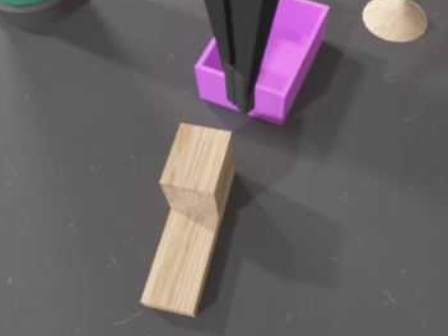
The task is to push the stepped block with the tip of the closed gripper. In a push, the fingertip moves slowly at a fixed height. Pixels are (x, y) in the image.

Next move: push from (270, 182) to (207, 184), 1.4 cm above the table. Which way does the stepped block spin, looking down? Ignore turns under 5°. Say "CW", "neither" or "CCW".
CCW
